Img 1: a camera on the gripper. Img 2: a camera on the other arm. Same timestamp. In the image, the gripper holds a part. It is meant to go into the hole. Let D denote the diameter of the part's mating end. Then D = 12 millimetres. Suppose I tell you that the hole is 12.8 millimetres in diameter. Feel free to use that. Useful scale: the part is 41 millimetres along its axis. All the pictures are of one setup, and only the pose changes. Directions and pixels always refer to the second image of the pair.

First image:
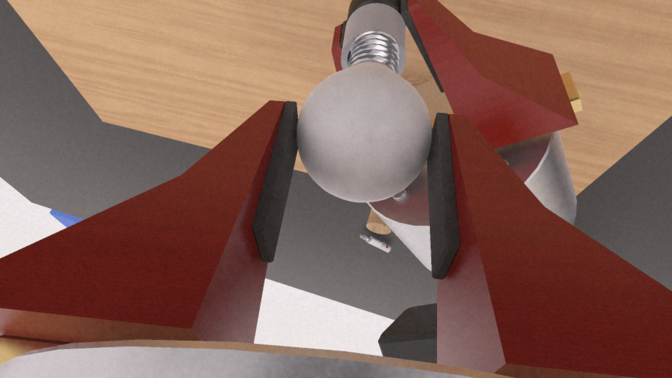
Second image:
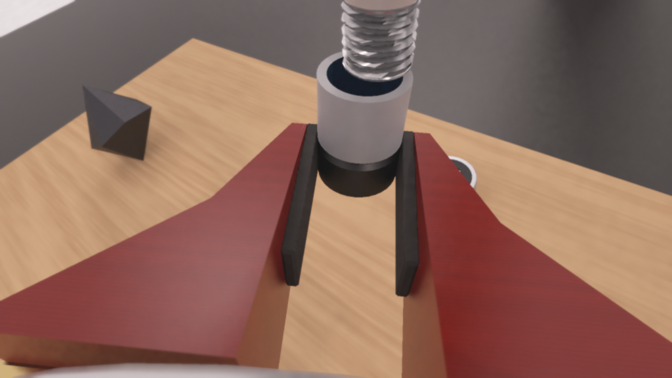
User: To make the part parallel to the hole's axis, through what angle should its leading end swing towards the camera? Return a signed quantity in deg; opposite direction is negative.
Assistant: 1.3

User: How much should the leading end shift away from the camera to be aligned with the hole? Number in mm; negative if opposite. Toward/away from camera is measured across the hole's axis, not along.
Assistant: -3

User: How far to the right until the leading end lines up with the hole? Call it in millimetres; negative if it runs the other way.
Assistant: -2

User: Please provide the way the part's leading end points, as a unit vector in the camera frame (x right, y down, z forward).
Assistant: [0.04, 0.66, 0.75]

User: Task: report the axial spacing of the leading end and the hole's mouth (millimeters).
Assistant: 0 mm

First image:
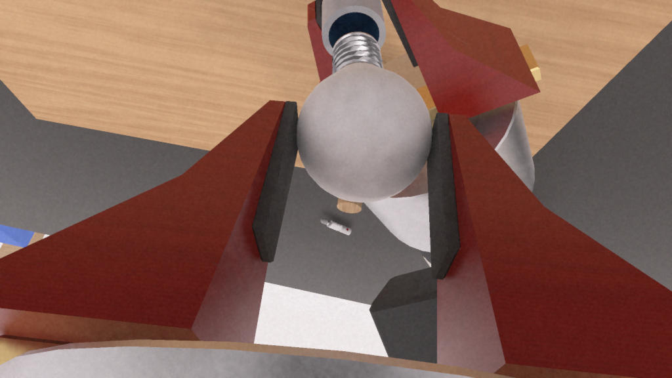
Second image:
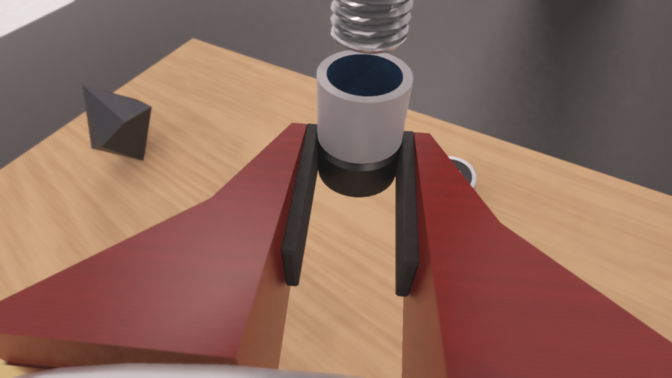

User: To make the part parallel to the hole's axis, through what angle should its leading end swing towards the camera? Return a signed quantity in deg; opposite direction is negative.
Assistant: 0.0

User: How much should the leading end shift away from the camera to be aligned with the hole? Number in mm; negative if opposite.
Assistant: 0

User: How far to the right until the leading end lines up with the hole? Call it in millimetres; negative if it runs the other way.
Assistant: 0

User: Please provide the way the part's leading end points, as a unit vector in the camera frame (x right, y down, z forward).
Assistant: [-0.02, 0.67, 0.74]

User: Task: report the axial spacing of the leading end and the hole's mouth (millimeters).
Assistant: 7 mm

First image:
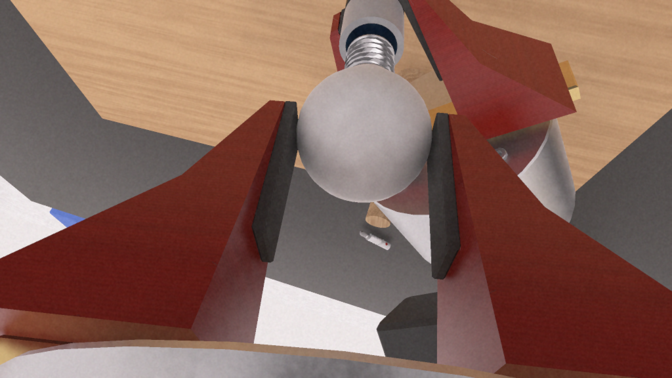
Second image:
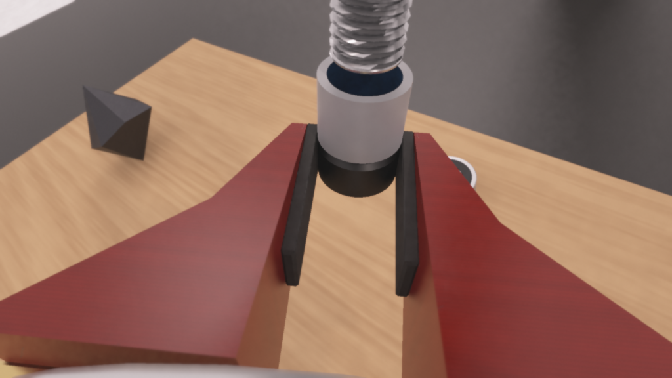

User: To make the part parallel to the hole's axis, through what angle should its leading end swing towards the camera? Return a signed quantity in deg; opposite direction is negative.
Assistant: 0.1

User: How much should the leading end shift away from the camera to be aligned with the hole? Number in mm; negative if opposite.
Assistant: 0

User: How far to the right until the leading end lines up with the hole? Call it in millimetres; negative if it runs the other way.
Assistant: 0

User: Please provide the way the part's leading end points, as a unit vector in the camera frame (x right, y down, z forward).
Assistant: [-0.02, 0.67, 0.74]

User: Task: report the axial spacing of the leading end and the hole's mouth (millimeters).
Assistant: 3 mm
